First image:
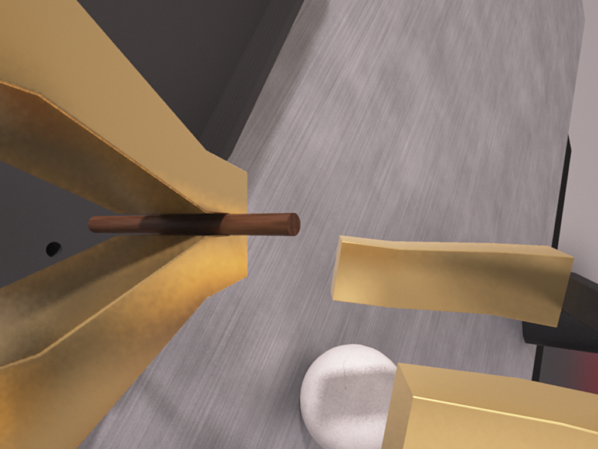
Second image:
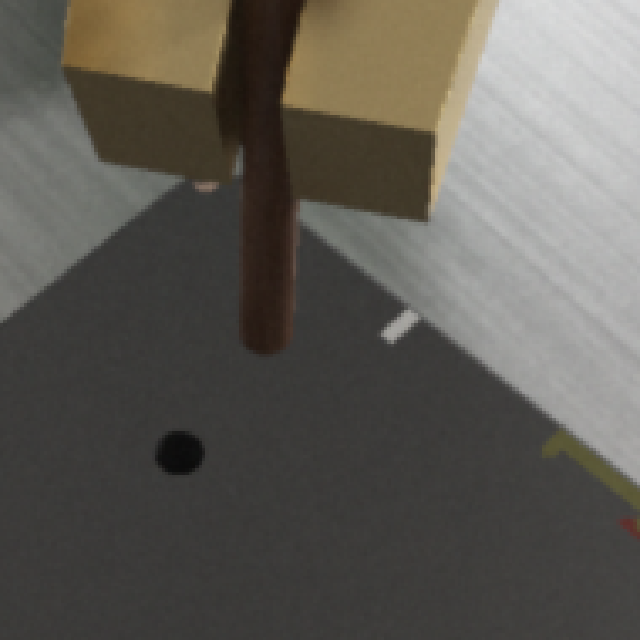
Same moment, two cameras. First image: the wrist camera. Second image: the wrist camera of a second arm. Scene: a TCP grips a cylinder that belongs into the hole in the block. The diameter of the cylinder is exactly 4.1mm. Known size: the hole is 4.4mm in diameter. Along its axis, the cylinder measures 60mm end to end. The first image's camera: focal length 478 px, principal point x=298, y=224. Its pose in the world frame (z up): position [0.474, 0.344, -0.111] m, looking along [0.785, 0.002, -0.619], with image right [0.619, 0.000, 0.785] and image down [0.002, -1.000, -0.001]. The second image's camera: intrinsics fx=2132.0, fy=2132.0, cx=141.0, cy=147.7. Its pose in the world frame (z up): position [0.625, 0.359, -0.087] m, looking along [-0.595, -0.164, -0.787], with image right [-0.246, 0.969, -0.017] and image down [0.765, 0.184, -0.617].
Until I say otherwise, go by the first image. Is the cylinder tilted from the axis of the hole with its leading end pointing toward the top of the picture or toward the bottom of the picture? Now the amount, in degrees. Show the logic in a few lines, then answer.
Leading end at x=95, y=224
50 mm back along its center line: x=249, y=224
If it were straight, that would be at x=237, y=224
The difference has a component of 0.7 px toward the top of the picture
At about 5.37 px/mm, that's 0.7 / 5.37 = 0.1 mm
Its tail end leans asin(0.1 / 50) = 0° that way
Final answer: 0°
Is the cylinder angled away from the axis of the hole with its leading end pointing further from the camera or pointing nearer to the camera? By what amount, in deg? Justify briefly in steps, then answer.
If it were straight, the cylinder would be seen about 29° from end-on
It's seen about 32° from end-on
Its tail end leans 32 - 29 = 3° further from the camera, so its leading end points nearer to the camera
Final answer: 3° nearer
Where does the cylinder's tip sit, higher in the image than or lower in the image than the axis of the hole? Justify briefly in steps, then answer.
Leading end at x=95, y=224, hole at x=54, y=249
Gap along the axis ≈ 21.6 mm
Pushed straight in, it lands at x=54, y=224
Its miss has a component of 25.1 px toward the top of the picture
Scale that way ≈ 3.63 px/mm
Offset = 25.1 / 3.63 = 6.9 mm
Final answer: higher
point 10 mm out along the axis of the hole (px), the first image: x=71, y=250
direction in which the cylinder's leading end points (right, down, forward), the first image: [-0.82, 0.00, 0.57]
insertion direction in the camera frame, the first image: [-0.79, 0.00, 0.62]
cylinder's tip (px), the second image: x=265, y=331
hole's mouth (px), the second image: x=179, y=452
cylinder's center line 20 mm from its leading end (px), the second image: x=270, y=187
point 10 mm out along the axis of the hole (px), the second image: x=178, y=391
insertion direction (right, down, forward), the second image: [0.02, 0.62, 0.79]
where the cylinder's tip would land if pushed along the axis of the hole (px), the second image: x=258, y=471
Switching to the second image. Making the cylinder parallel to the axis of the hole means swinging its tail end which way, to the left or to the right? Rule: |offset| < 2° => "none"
none
